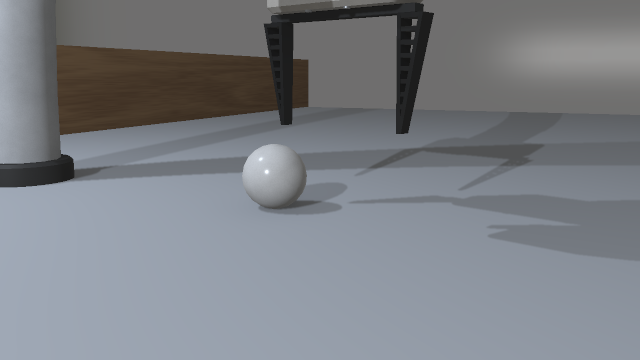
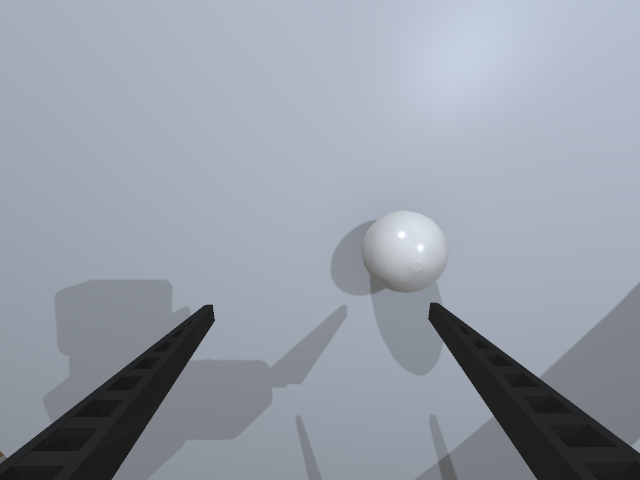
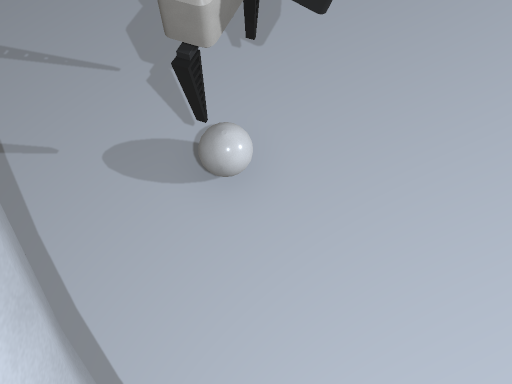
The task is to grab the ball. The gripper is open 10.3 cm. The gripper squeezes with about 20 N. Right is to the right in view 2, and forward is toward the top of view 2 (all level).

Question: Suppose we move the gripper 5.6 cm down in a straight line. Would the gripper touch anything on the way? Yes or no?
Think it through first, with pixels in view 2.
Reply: Path of the gripper's tip: (321, 311) to (320, 267)
Height above the table: 6.2 cm to 0.6 cm
After 1.8 cm, a finger hits the ball at (416, 286).
Answer: Yes
